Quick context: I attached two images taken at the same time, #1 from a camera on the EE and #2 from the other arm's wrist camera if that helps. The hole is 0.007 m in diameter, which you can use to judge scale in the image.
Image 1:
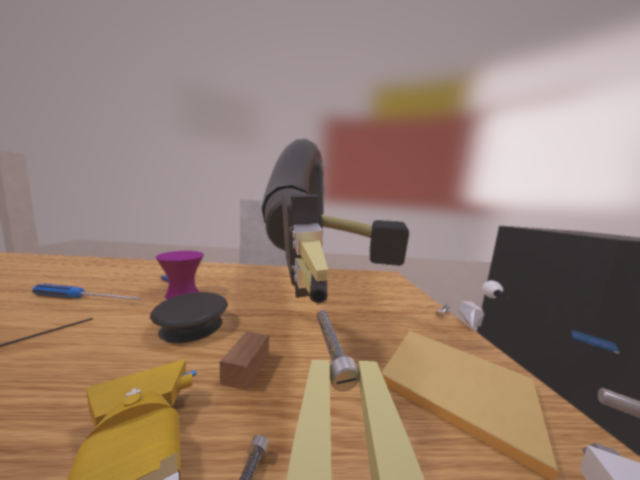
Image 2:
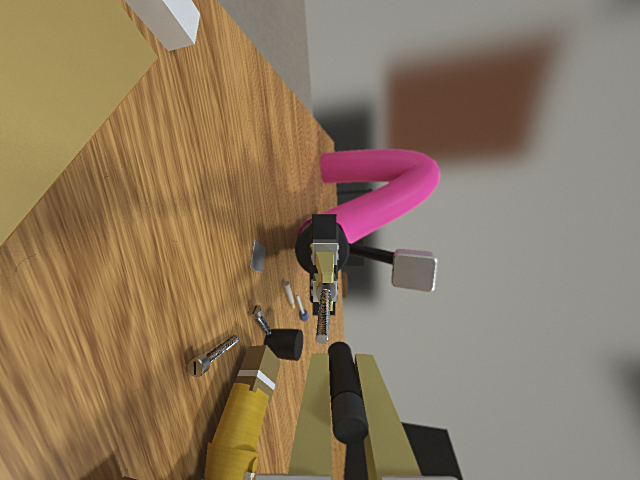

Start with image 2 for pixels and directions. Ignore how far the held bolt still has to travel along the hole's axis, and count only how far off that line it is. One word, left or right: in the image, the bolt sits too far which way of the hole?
left
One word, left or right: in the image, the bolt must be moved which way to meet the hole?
right
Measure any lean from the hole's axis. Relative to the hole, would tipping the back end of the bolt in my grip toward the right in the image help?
No
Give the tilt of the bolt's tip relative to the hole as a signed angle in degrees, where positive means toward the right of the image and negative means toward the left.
-7°
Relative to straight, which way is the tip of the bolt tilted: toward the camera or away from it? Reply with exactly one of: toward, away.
away
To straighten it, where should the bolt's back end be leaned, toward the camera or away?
It should be leaned away from the camera.
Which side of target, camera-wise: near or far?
Near.
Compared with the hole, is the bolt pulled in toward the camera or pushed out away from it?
Pulled in
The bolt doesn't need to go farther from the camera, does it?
Yes, it does.
